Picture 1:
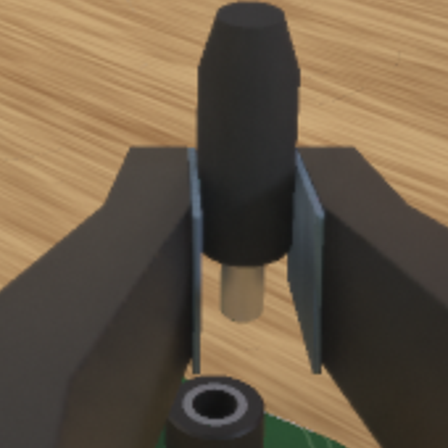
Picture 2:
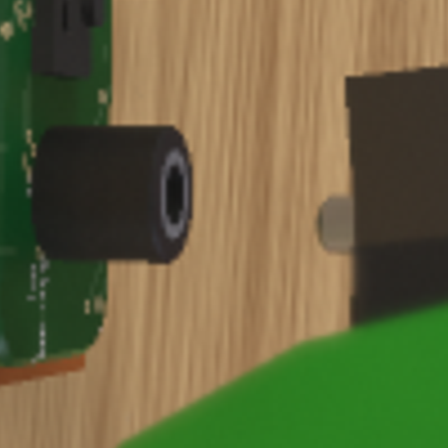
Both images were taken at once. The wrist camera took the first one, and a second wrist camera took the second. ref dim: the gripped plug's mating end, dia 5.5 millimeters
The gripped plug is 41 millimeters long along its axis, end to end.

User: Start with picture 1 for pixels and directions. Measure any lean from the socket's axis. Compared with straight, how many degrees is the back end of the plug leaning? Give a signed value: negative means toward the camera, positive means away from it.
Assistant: -2°
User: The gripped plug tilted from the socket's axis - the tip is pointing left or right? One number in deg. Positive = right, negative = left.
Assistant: 0
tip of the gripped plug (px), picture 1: (241, 313)
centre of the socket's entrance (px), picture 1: (215, 404)
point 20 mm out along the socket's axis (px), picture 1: (217, 273)
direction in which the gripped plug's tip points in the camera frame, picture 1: [0.00, 0.91, 0.42]
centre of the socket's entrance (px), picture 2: (174, 194)
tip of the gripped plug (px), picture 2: (321, 223)
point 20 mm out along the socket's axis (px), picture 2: (382, 197)
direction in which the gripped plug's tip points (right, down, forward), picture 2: [-0.95, -0.01, 0.32]
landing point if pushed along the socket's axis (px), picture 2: (180, 221)
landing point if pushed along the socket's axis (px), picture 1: (239, 403)
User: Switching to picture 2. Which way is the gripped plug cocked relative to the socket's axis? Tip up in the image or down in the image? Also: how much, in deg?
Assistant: 1 deg up
